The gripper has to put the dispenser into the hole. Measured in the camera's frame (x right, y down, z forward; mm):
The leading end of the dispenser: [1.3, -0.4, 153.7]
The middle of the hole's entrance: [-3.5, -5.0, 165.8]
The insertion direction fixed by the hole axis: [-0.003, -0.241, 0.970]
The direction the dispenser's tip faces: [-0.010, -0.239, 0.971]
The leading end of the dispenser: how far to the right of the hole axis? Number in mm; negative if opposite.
+4.8
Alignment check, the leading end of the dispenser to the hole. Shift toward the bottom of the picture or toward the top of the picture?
up
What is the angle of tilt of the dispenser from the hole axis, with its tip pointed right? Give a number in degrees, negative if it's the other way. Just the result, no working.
0
